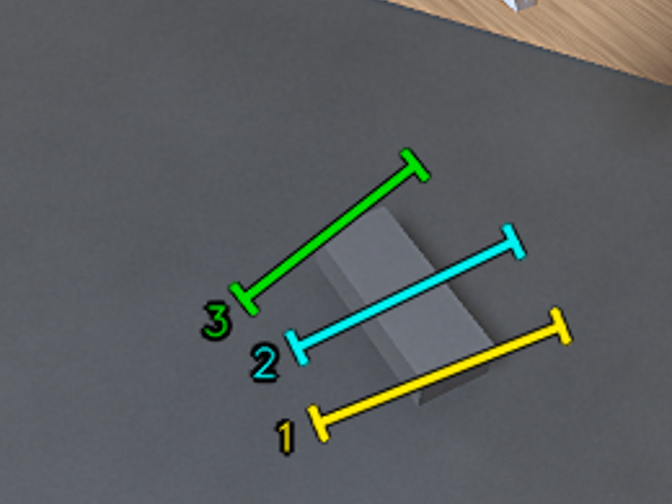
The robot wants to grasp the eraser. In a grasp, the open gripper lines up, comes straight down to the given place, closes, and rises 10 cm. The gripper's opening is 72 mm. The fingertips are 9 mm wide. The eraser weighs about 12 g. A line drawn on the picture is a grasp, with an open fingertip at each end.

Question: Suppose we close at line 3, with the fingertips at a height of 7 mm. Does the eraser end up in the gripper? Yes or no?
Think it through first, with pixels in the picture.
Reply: Open fingertips: (244, 299) and (415, 165)
Way in: clear.
The fingers overlap it by 5 mm from their tips.
They meet a corner or a slope.
That's too steep for friction to hold.
Answer: No
